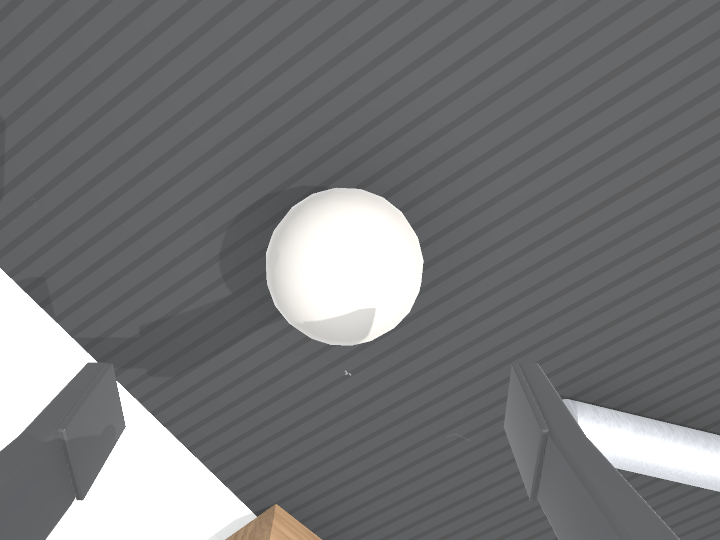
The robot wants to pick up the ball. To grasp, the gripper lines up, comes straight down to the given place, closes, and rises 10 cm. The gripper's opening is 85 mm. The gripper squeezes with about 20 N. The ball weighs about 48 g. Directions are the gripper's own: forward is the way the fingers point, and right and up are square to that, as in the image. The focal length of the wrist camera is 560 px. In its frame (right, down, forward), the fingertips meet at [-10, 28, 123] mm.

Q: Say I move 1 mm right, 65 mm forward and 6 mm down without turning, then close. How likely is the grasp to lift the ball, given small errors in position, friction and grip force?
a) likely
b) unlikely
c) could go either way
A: c

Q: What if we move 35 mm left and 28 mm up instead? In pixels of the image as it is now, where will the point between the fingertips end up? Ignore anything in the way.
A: [133, 278]

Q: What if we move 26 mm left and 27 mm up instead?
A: [180, 282]

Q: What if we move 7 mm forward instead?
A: [315, 377]

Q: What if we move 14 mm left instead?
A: [251, 395]

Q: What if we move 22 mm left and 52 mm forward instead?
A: [254, 291]

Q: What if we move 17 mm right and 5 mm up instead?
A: [390, 377]

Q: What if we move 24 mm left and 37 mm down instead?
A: [219, 520]
